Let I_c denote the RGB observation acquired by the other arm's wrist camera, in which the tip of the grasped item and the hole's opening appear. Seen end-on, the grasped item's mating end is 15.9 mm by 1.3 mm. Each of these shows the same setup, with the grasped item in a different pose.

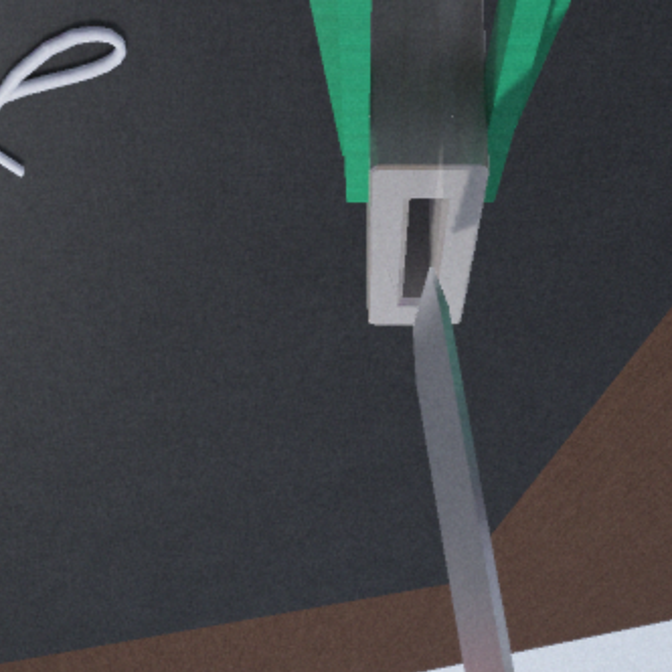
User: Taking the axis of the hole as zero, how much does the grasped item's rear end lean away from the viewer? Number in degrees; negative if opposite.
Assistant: 0
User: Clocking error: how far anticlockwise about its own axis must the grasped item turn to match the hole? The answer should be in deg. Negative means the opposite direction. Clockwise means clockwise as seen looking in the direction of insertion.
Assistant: +8
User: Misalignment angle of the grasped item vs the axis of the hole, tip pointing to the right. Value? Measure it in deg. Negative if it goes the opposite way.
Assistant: -8
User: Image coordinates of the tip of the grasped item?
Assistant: (422, 298)
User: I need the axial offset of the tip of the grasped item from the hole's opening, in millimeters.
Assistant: 10.3 mm

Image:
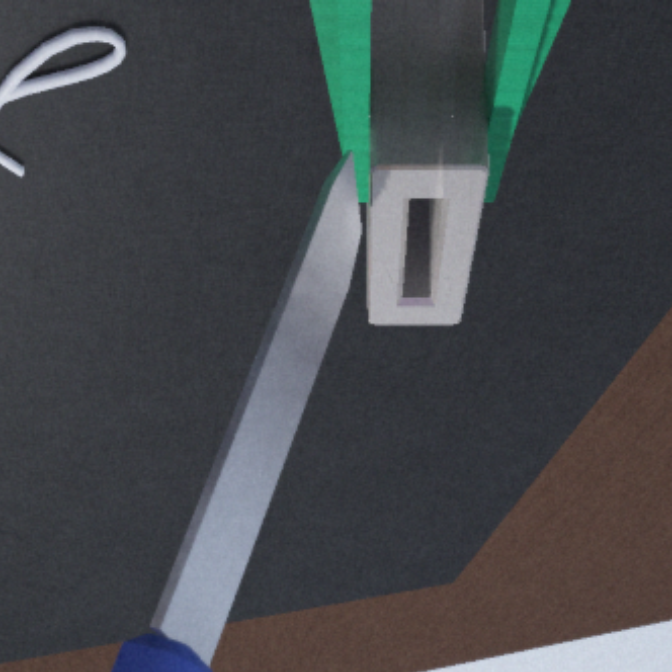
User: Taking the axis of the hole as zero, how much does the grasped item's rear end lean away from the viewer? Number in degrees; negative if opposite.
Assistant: -4
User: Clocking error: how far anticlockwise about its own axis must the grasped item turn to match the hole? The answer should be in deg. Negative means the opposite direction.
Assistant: -7
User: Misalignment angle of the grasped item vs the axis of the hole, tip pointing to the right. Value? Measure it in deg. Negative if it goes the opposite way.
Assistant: +17
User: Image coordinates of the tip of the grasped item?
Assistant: (355, 192)
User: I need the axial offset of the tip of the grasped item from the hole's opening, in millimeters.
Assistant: 1.6 mm

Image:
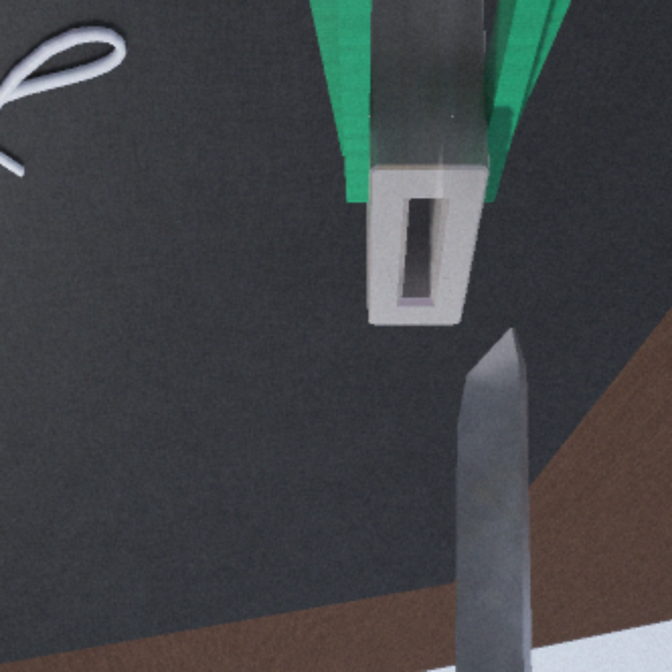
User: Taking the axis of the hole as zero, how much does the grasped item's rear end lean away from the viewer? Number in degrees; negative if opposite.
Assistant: -4
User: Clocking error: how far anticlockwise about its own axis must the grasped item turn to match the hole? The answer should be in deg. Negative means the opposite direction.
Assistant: +25
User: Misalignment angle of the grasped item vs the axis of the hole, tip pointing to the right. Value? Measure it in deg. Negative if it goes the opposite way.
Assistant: +1
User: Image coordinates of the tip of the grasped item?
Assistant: (489, 353)
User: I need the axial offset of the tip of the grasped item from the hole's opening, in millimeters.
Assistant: 16.3 mm

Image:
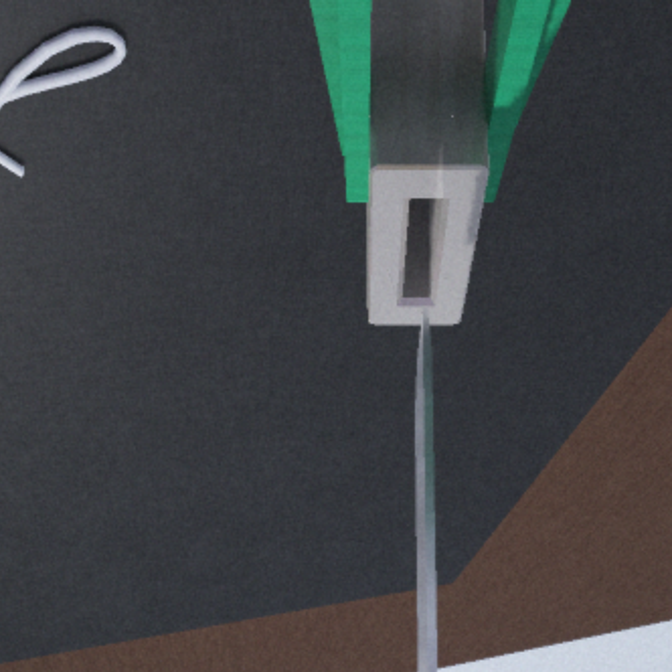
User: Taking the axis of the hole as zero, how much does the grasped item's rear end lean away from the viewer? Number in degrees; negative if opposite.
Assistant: 0
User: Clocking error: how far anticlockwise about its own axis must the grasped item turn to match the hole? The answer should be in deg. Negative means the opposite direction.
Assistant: 0
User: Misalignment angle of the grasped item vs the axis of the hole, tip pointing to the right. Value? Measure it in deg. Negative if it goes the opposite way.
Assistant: 0
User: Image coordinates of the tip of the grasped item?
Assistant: (422, 334)
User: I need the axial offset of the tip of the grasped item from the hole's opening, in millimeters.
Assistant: 13.3 mm
